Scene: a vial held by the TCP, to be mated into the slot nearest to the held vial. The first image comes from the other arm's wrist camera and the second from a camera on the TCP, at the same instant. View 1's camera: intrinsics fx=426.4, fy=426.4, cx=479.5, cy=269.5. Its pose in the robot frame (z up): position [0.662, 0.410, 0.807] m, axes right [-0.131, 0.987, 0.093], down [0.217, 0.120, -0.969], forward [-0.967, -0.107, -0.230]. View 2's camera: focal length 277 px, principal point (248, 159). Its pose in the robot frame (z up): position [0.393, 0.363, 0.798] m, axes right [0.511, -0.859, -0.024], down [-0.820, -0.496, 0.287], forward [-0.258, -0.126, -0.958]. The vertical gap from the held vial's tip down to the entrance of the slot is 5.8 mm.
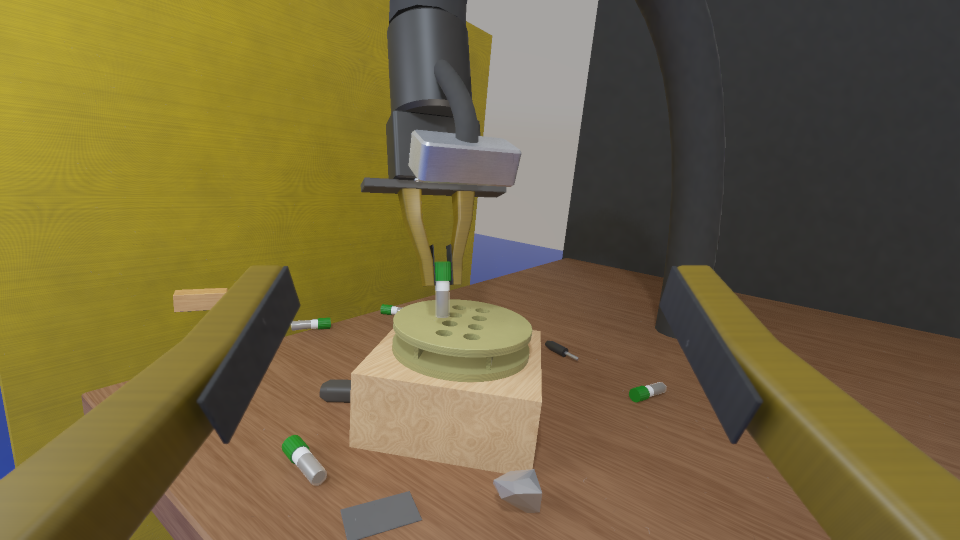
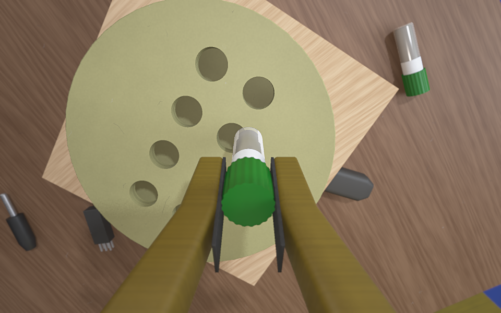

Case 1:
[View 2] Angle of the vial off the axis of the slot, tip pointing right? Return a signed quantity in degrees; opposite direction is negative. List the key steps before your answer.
Tip at (248, 139)
30 mm back along its center line: (248, 183)
If it were straight, that would be at (245, 164)
The difference has a component of 2.8 px right
At about 3.83 px/mm, that's 2.8 / 3.83 = 0.7 mm
Its back end leans asin(0.7 / 30) = 1° that way, so its tip points left
Final answer: -1
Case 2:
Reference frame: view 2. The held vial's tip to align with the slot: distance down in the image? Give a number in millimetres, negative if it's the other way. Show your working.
Tip at (248, 139), slot at (231, 138)
Gap along the axis ≈ 5.8 mm
Pushed straight in, it lands at (248, 135)
Its miss has a component of 2.4 px up in the image
Scale that way ≈ 2.57 px/mm
Offset = 2.4 / 2.57 = 0.9 mm
Final answer: 0.9
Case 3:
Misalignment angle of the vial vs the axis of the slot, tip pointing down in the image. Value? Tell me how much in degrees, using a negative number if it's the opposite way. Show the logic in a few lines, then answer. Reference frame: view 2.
Tip at (248, 139)
30 mm back along its center line: (248, 183)
If it were straight, that would be at (245, 164)
The difference has a component of 19.4 px down in the image
At about 3.61 px/mm, that's 19.4 / 3.61 = 5.4 mm
Its back end leans asin(5.4 / 30) = 10° that way, so its tip points up in the image
Final answer: -10
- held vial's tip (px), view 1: (442, 316)
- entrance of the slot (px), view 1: (449, 323)
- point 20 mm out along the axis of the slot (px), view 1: (451, 297)
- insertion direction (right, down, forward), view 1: [-0.09, 0.97, 0.23]
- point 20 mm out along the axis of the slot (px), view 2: (226, 151)
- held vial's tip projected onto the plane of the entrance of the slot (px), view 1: (441, 324)
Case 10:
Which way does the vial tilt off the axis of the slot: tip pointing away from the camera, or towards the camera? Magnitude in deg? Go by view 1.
9° towards
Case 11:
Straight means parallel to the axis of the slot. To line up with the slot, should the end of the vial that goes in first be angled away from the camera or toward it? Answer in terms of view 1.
away
